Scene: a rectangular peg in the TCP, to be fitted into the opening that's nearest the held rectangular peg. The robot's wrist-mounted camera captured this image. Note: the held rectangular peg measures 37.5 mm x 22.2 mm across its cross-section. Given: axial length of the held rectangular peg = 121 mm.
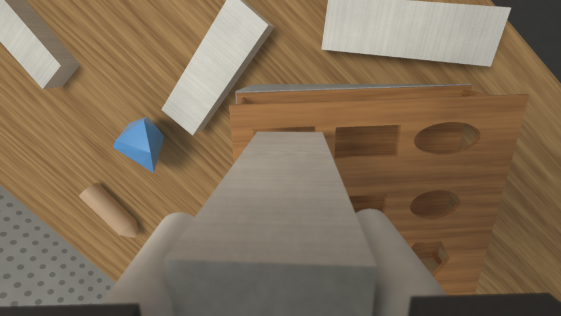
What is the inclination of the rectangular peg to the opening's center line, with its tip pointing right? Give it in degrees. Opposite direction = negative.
6

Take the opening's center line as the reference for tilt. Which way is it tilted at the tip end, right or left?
right

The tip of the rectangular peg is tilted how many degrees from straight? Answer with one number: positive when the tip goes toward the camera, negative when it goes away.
-6°

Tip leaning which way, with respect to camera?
Away from the camera.

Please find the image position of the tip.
x=289, y=150

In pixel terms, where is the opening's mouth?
x=284, y=145

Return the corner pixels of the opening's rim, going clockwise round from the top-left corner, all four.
x=253, y=128, x=315, y=126, x=315, y=161, x=255, y=164

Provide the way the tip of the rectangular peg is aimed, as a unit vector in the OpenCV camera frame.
[0.06, -0.28, 0.96]

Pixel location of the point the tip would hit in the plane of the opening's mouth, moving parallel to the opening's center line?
x=287, y=144

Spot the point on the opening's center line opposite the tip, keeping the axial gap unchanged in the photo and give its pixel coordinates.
x=286, y=151
